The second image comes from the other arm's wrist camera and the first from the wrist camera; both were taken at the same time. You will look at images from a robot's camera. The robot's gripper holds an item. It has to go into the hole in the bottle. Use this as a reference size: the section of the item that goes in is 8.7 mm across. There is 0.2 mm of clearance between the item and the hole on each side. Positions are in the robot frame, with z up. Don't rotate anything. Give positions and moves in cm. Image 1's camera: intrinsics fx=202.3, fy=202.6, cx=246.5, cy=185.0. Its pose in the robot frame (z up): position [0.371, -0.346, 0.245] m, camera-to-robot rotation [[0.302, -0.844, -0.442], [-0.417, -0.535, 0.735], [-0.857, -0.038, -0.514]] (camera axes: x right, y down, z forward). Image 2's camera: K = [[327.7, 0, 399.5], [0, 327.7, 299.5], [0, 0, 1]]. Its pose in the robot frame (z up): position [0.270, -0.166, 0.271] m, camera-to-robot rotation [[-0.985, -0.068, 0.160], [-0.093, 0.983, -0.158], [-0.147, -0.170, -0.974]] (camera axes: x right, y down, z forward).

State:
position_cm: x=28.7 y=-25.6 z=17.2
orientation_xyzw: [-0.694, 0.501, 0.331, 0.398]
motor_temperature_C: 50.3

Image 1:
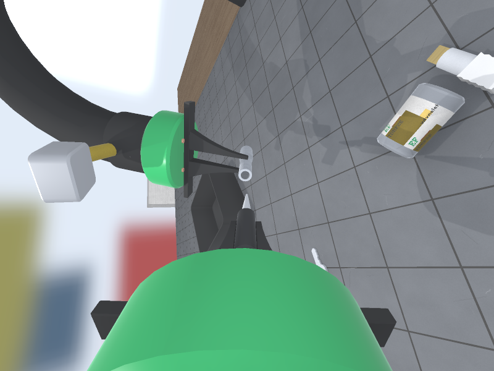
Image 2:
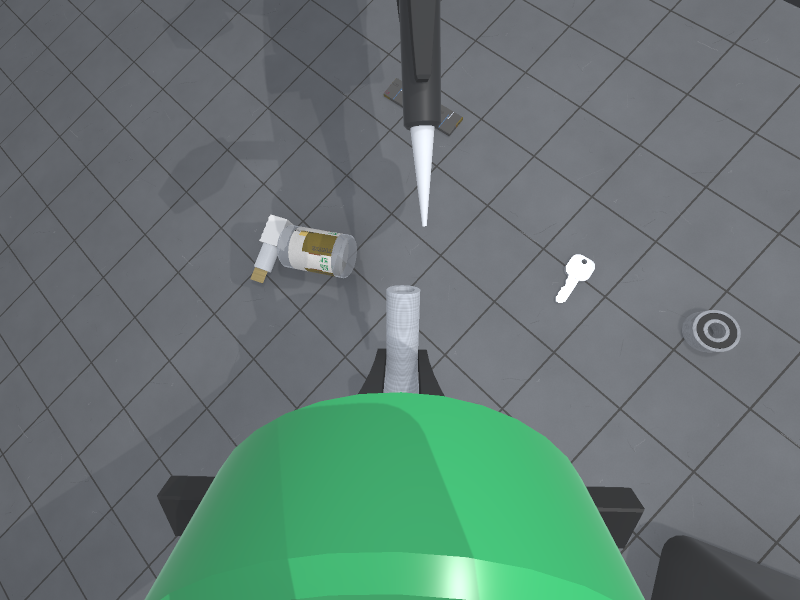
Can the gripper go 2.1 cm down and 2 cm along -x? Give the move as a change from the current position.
x=-2.0 y=0.0 z=-2.1
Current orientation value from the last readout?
[-0.694, 0.501, 0.331, 0.398]
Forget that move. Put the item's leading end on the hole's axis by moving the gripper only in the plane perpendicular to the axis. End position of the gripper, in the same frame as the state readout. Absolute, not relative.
x=29.4 y=-25.4 z=17.6
